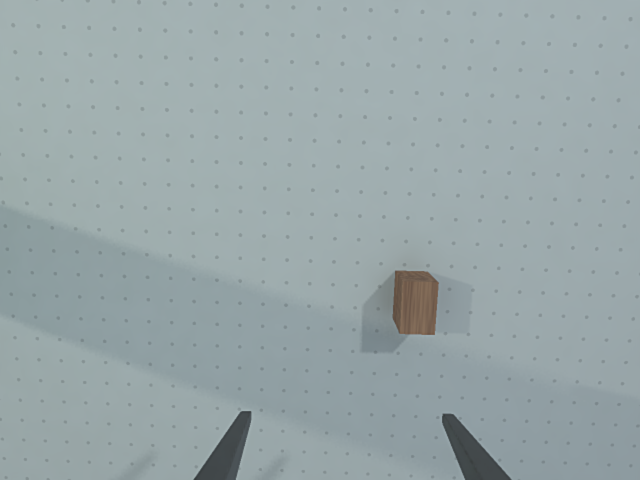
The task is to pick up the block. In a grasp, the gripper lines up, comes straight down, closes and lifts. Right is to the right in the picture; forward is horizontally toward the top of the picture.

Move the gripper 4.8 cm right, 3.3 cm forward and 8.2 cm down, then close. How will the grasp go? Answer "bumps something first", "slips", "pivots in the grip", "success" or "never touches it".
success
